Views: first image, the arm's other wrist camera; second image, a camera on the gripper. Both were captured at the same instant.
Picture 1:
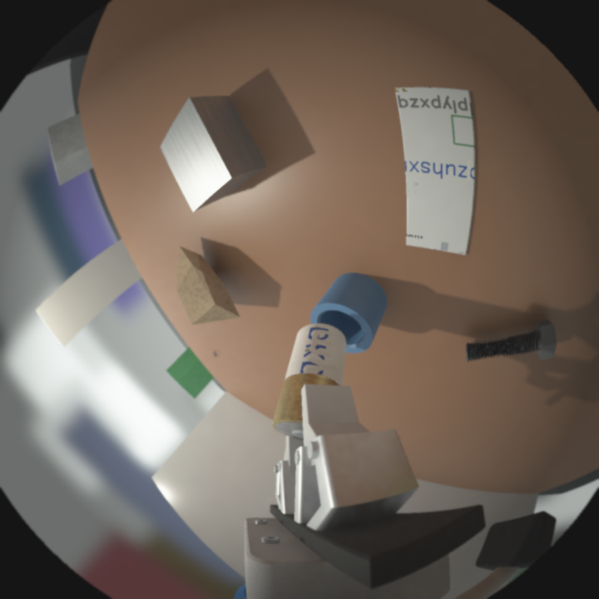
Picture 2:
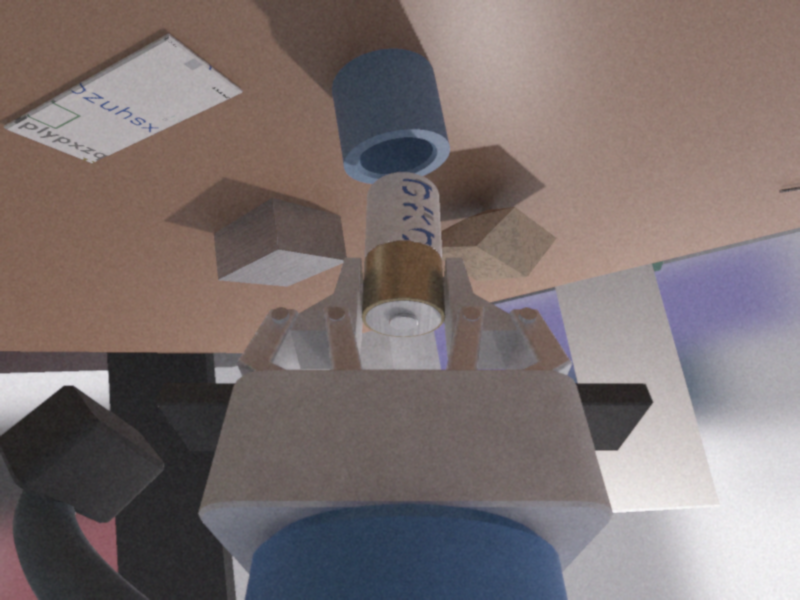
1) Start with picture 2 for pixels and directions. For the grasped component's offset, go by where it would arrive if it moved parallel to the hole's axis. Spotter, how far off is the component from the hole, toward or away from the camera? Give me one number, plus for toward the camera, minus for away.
-5.7 mm
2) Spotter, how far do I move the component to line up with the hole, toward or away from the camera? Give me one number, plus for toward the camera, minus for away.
+5.7 mm
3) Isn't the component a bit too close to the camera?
No
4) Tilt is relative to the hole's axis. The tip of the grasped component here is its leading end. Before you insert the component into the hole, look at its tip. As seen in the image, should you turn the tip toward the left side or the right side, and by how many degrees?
The left side, 7.6 degrees
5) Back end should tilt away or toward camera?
away
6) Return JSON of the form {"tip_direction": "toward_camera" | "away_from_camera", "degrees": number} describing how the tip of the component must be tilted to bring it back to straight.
{"tip_direction": "toward_camera", "degrees": 19.7}
